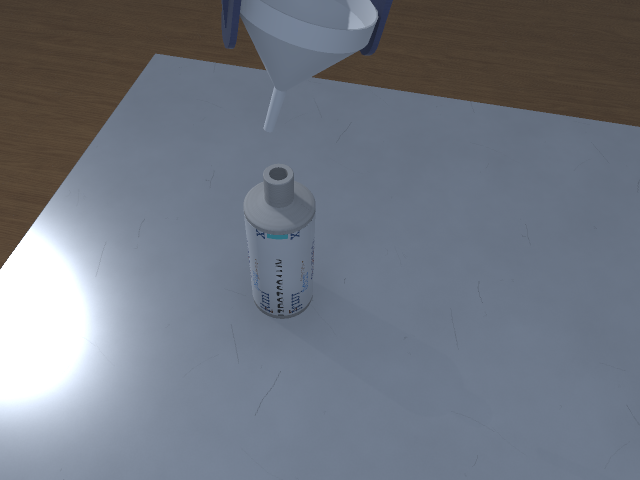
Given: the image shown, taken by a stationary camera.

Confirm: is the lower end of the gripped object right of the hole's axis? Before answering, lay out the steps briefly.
Tip at (268, 129), hole at (278, 173)
Gap along the axis ≈ 28.5 mm
Pushed straight in, it lands at (270, 171)
Its miss has a component of 7.9 px left
Scale that way ≈ 1.88 px/mm
Offset = 7.9 / 1.88 = 4.2 mm
=> no

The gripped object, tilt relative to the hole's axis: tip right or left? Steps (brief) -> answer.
Tip at (268, 129)
50 mm back along its center line: (296, 36)
If it were straight, that would be at (263, 37)
The difference has a component of 32.5 px right
At about 2.31 px/mm, that's 32.5 / 2.31 = 14.1 mm
Its top leans asin(14.1 / 50) = 16° that way, so its tip points left
=> left

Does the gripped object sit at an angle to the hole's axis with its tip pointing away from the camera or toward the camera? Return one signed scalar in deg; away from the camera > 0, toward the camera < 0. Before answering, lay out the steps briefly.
If it were straight, the gripped object would be seen about 51° from end-on
It's seen about 56° from end-on
Its top leans 56 - 51 = 5° away from the camera, so its tip points toward the camera
=> -5

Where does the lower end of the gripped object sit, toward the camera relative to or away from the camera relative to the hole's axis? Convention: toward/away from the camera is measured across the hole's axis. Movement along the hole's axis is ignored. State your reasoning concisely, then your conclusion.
Tip at (268, 129), hole at (278, 173)
Gap along the axis ≈ 28.5 mm
Pushed straight in, it lands at (270, 171)
Its miss has a component of 2.7 px away from the camera
Scale that way ≈ 1.3 px/mm
Offset = 2.7 / 1.3 = 2.1 mm
=> away

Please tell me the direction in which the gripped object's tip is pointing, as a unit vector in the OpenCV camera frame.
[-0.30, 0.68, 0.67]

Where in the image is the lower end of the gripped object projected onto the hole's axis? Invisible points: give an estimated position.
(276, 131)
